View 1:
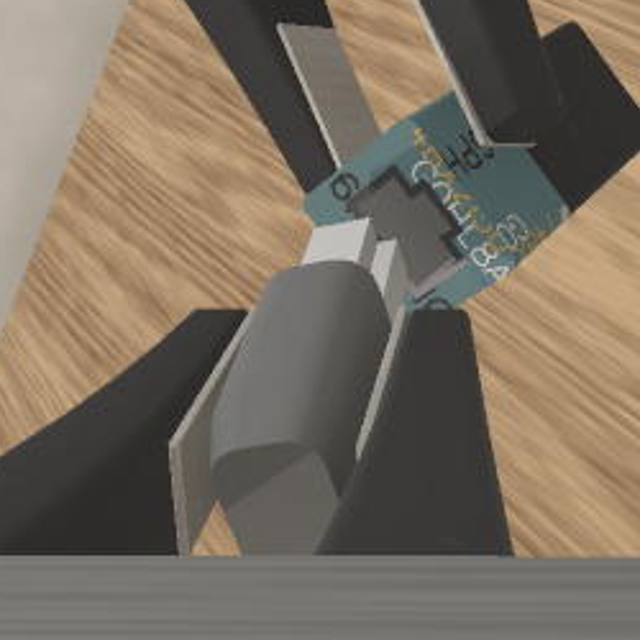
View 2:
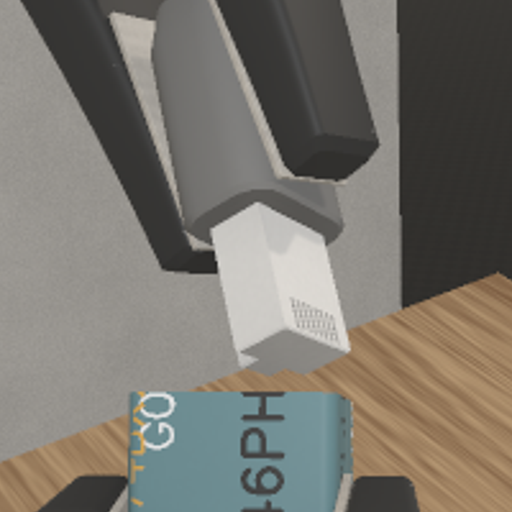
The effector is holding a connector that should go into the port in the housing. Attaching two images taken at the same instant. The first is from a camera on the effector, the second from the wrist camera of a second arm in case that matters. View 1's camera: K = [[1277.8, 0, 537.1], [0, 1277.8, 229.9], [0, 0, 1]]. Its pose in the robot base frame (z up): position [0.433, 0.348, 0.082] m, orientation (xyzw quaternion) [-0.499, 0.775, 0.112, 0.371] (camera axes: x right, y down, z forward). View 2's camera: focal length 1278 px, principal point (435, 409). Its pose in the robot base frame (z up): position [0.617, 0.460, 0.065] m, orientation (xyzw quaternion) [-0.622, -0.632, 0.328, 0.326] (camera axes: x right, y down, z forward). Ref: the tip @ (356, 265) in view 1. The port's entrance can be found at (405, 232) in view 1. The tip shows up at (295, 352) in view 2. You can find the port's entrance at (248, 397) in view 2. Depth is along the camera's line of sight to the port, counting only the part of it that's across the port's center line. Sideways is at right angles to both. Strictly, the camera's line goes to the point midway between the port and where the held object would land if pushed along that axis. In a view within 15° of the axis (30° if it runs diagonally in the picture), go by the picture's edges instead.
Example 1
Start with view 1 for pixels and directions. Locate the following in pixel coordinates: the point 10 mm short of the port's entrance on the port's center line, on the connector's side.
(361, 265)
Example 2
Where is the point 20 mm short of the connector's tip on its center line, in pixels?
(329, 361)
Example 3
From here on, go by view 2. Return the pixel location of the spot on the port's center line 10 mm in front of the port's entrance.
(249, 303)
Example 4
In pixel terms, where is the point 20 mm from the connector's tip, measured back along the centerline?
(258, 192)
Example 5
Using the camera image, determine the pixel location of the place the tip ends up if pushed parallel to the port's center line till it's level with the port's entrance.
(294, 397)
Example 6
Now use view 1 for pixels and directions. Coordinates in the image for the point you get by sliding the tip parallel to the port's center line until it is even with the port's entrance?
(377, 250)
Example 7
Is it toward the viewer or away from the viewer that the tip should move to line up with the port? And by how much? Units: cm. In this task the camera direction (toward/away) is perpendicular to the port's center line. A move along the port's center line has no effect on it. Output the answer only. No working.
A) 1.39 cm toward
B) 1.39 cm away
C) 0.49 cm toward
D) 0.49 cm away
C
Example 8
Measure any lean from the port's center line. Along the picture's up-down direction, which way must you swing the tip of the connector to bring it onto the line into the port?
Downward
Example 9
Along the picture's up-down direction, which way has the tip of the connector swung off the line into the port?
Upward
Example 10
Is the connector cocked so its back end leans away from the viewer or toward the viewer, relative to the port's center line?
toward
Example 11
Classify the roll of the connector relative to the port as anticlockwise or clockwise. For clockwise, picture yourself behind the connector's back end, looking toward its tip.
clockwise
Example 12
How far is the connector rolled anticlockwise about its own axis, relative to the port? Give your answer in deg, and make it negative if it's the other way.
-29
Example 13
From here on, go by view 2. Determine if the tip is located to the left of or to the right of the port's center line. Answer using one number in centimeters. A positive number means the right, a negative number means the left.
+0.48
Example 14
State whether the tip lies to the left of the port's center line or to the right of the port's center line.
right
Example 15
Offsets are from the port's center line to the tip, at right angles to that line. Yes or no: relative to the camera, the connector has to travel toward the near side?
No
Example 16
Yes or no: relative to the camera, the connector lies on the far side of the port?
No
